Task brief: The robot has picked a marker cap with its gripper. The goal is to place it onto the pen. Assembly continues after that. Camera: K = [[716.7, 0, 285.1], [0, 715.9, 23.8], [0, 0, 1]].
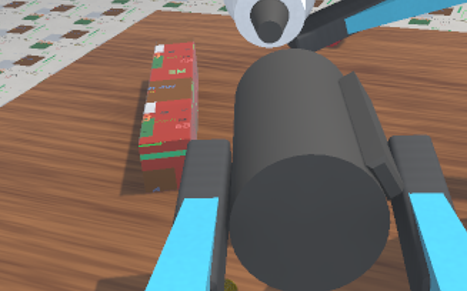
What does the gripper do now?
Swing the marker cap's back end 6° away from the camera, pivoting on its leading end. Move the marker cap 3.4 mm left and 2.9 mm towards the camera. Then slide it straight on.
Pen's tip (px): [269, 32]
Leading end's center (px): [292, 101]
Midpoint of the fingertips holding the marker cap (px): [309, 159]
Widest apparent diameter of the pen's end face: 25 px
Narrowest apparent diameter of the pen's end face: 22 px
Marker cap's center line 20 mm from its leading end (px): [301, 164]
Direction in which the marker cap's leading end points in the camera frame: [-0.05, -0.31, 0.95]
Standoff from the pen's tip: 20.6 mm
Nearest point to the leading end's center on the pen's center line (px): [270, 86]
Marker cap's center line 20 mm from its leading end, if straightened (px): [297, 177]
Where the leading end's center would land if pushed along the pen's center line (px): [288, 46]
